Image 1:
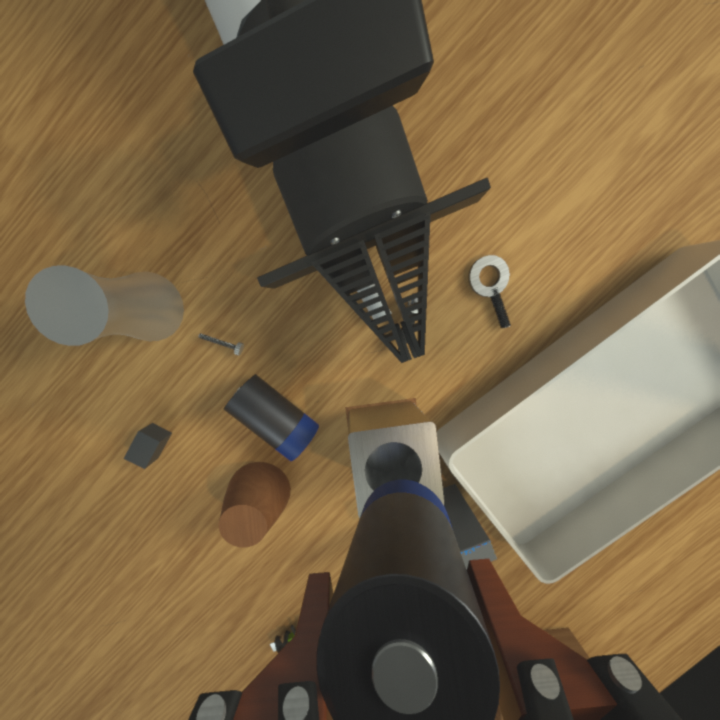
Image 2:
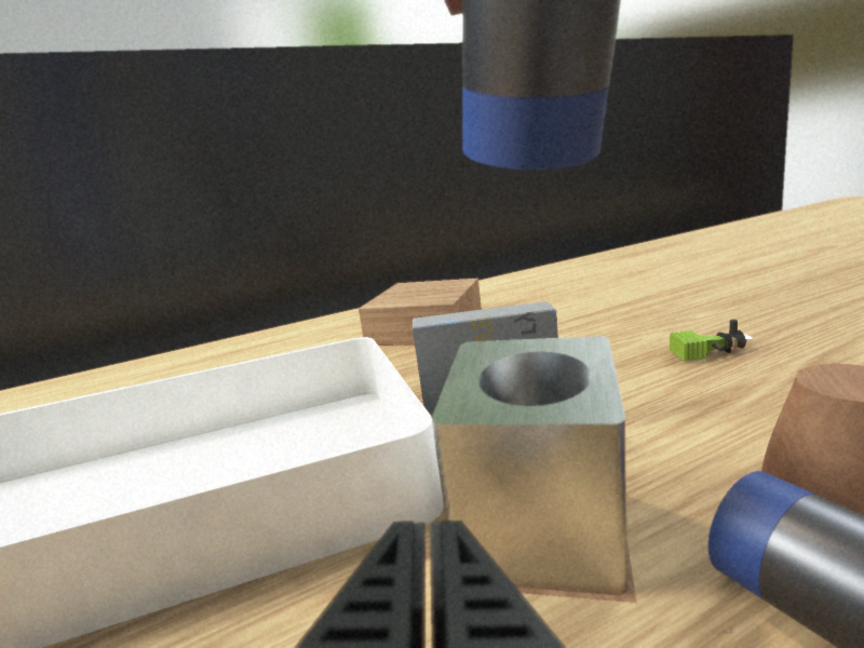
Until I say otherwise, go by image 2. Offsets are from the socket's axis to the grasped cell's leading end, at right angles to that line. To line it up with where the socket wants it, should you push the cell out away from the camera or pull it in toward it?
Push out
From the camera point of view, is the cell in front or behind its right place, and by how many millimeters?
In front, 10.5 mm
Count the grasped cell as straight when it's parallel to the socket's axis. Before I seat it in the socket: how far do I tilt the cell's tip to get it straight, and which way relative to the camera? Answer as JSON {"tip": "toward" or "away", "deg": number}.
{"tip": "toward", "deg": 11.1}
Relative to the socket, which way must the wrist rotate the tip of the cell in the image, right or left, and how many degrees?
Right, 8.2 degrees
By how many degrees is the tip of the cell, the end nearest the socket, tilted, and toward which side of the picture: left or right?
8.2° to the left
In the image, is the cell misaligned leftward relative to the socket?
No
